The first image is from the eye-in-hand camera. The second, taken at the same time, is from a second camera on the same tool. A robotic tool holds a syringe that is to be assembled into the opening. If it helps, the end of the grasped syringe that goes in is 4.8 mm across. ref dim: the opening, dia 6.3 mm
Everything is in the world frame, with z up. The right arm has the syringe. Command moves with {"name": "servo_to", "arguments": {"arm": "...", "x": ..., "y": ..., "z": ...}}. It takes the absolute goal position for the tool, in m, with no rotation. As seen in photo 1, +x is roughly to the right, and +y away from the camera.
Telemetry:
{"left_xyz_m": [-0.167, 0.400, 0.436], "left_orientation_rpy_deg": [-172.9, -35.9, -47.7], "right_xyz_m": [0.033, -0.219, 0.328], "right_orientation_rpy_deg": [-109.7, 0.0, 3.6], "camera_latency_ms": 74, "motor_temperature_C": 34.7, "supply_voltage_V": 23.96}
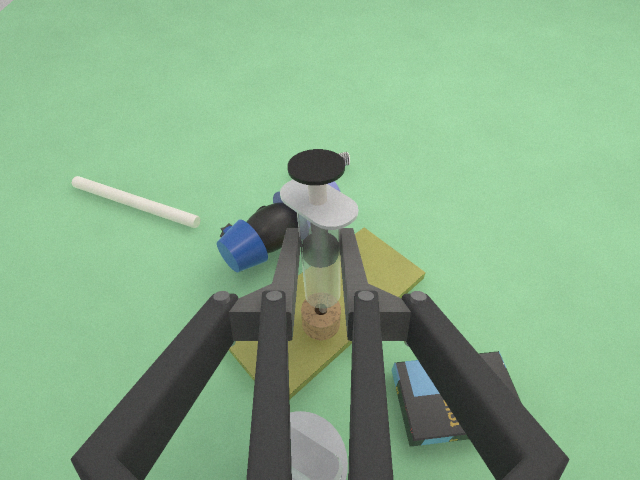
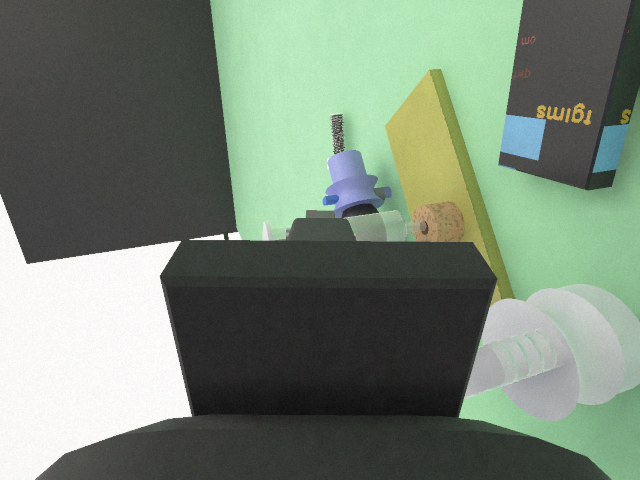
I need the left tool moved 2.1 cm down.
{"name": "servo_to", "arguments": {"arm": "left", "x": -0.167, "y": 0.400, "z": 0.415}}

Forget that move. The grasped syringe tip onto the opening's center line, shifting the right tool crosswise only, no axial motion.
{"name": "servo_to", "arguments": {"arm": "right", "x": 0.032, "y": -0.219, "z": 0.328}}
